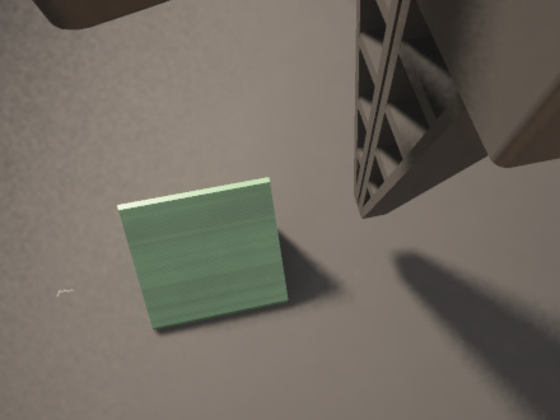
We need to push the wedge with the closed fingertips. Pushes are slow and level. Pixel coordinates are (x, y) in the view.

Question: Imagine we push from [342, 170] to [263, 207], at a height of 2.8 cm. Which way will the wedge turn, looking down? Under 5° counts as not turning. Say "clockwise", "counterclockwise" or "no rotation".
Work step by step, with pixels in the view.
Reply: In the view, it goes mostly left.
The center of mass is at [208, 249]. Projected to the push's height, it's at [203, 234].
The push's line passes through the center of mass.
Pushing left, through the center of mass, slides it with almost no turn.
Answer: no rotation
